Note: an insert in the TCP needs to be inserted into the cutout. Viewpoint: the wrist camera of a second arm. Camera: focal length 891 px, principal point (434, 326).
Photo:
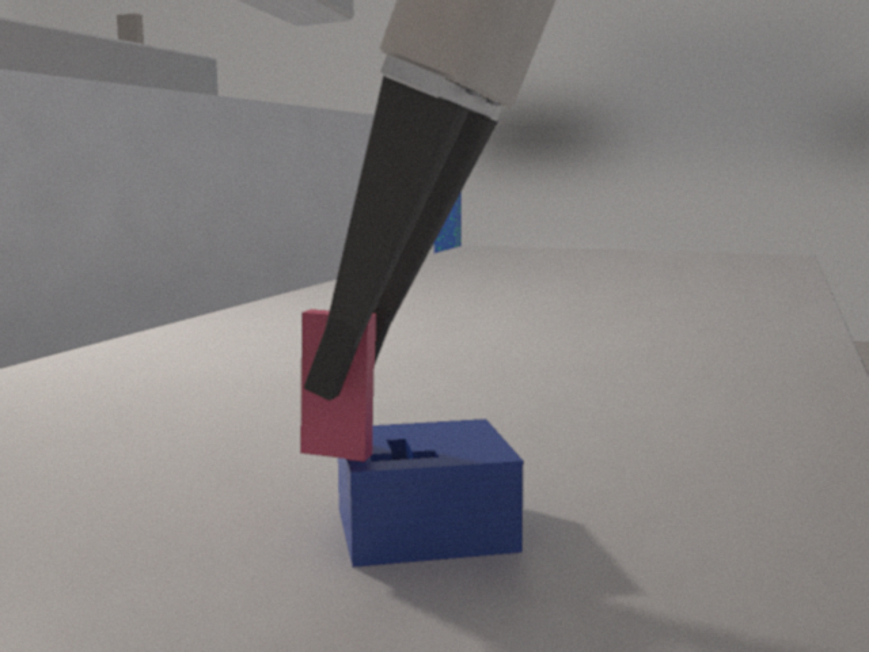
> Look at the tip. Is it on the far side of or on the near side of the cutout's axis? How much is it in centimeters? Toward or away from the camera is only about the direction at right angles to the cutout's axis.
0.13 cm to the near side

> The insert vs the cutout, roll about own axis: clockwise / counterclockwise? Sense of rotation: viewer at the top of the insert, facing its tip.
clockwise

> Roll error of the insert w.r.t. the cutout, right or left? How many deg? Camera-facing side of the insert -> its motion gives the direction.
25 deg left

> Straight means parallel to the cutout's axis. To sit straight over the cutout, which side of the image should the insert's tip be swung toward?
Right

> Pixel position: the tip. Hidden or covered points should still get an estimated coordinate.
(344, 447)

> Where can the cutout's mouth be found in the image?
(400, 449)

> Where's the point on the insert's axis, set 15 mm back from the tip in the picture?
(344, 408)

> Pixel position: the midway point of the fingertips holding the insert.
(338, 381)

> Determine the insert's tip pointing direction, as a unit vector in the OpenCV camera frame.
[-0.04, 0.98, 0.17]

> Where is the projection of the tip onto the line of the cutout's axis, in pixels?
(400, 444)

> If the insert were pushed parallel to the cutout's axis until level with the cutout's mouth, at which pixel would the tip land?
(344, 451)

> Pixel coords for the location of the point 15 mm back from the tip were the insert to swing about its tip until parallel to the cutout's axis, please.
(343, 408)
